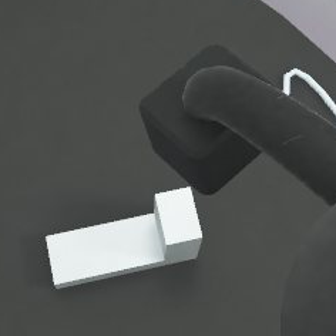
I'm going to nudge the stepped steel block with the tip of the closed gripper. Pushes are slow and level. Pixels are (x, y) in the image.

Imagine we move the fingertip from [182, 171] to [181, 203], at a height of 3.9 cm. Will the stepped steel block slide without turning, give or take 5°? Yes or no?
No
